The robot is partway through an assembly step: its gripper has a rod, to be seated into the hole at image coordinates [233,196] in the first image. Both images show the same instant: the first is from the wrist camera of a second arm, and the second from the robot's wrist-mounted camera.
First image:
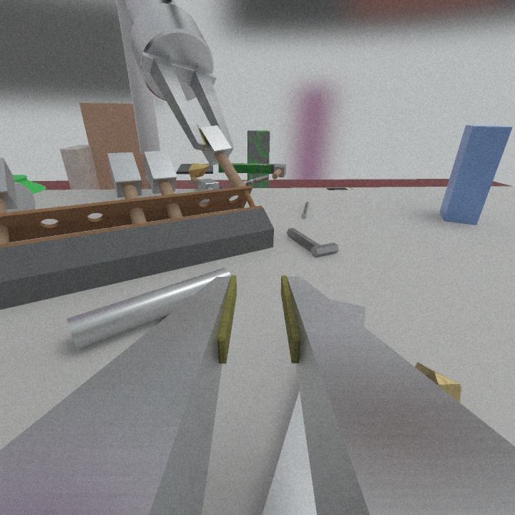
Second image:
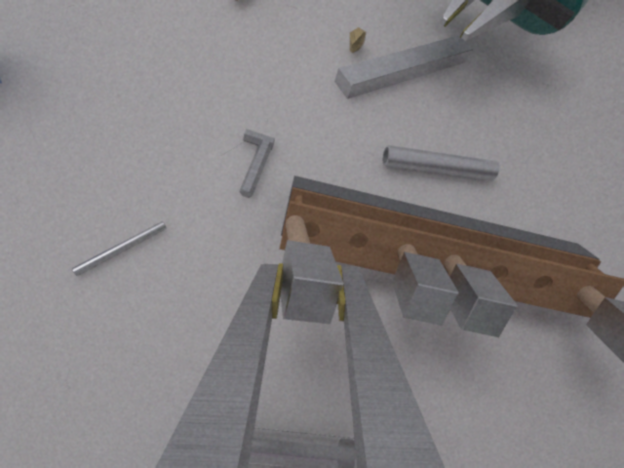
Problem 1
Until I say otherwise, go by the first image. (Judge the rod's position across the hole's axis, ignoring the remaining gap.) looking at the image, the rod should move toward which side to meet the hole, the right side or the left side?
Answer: the left side
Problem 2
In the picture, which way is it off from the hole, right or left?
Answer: right
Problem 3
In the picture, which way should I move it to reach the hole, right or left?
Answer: left
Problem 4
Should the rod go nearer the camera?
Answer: Yes
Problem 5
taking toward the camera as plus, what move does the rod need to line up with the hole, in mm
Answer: +2 mm
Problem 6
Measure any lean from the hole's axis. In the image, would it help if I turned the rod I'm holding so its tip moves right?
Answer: No
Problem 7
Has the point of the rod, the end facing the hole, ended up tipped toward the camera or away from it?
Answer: Away from it
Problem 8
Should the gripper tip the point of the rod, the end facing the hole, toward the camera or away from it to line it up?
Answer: Toward the camera
